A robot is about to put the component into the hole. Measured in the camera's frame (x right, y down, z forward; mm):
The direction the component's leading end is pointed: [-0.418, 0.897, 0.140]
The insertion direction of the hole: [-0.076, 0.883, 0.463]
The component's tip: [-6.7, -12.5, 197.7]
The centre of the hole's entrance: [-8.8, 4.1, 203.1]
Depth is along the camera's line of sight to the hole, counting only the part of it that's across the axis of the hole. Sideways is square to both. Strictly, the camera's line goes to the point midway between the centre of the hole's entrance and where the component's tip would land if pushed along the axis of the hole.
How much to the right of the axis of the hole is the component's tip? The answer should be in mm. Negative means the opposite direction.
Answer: 0.8
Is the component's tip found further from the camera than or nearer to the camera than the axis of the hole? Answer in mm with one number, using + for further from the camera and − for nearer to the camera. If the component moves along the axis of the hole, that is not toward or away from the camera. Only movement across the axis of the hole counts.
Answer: 2.9
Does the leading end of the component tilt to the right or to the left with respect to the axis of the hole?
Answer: Left
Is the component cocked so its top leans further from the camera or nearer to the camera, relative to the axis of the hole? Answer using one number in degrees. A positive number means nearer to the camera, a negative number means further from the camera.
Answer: -18.1
